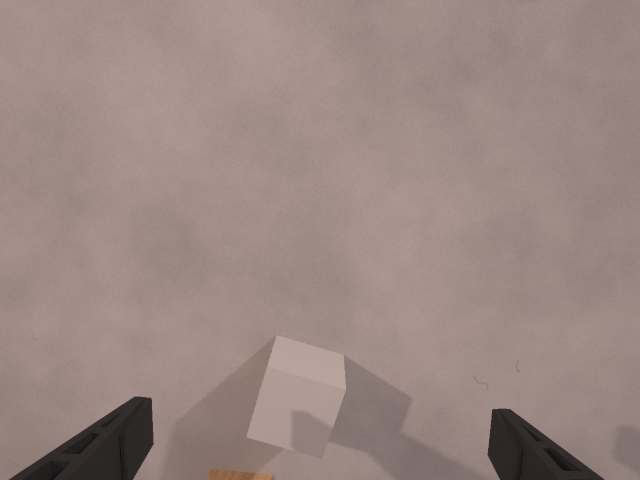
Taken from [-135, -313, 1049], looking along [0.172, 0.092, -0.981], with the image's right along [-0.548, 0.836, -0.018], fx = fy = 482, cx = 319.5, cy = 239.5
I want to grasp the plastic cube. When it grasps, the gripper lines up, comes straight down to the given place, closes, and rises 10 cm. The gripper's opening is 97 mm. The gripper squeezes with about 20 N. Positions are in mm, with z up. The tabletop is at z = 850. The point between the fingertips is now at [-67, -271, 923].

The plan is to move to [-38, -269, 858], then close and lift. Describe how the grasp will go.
It's held firmly, and lifts cleanly.

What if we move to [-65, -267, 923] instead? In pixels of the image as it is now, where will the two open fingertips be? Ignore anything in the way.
[161, 432] and [495, 443]

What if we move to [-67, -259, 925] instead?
[187, 446] and [526, 458]

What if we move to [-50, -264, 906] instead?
[164, 440] and [458, 449]
